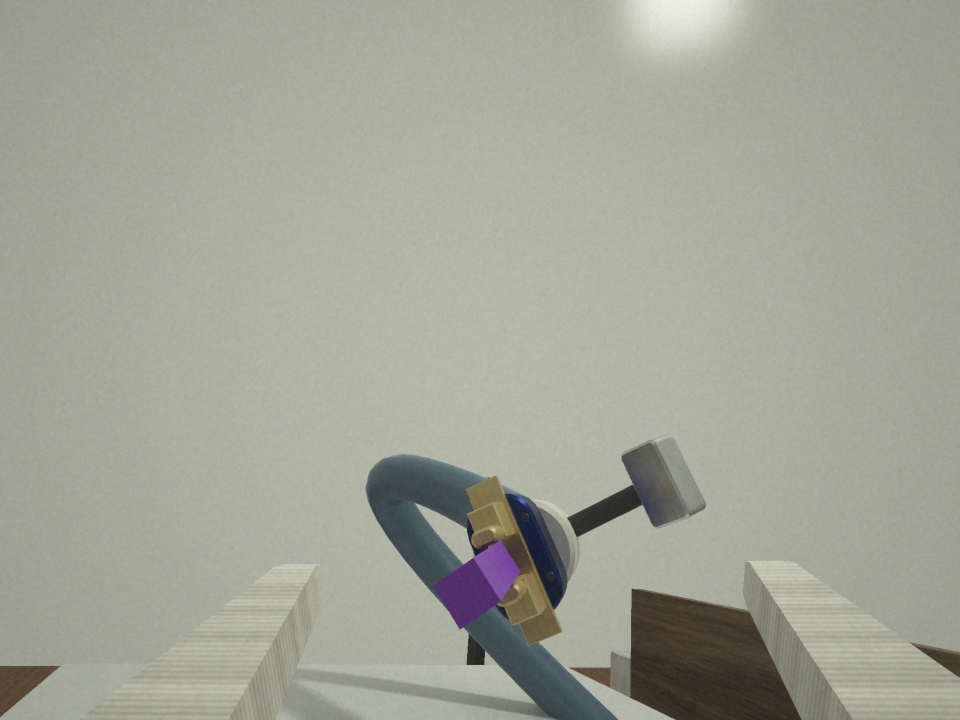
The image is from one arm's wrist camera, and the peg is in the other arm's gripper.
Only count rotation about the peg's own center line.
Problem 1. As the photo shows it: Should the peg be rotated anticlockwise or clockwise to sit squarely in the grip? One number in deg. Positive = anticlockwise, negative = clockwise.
-11
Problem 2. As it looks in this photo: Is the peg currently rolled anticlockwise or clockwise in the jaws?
anticlockwise
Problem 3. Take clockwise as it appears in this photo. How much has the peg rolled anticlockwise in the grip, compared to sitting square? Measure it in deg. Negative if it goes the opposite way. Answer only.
11
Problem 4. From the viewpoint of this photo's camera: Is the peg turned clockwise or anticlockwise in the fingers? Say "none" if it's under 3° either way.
anticlockwise
